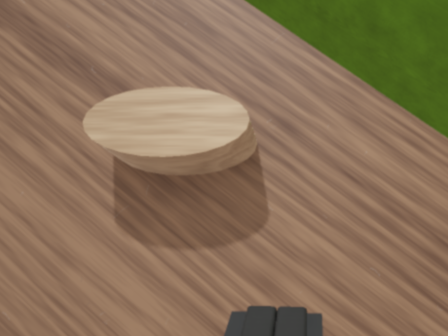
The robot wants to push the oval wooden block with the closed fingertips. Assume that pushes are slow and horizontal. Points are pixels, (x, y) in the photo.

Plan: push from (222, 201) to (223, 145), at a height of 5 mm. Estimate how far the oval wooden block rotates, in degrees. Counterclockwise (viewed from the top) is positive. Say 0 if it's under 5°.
21

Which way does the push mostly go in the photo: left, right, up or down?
up
